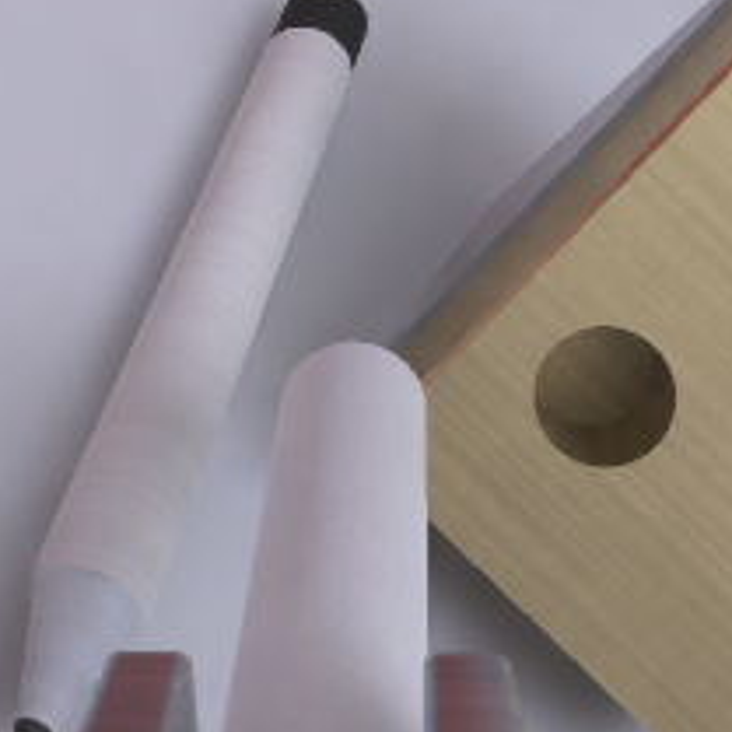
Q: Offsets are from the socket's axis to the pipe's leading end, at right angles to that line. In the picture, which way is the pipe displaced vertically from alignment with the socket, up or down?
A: Up

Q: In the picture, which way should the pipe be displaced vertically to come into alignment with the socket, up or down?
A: Down

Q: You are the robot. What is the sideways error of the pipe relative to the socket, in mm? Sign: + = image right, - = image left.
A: -22 mm

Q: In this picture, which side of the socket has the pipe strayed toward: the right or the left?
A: It has strayed toward the left.

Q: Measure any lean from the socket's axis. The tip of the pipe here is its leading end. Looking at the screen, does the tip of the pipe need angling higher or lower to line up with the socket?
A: Lower

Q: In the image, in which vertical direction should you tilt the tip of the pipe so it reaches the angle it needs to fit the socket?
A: Down

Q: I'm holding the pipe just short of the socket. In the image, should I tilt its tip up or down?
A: Down
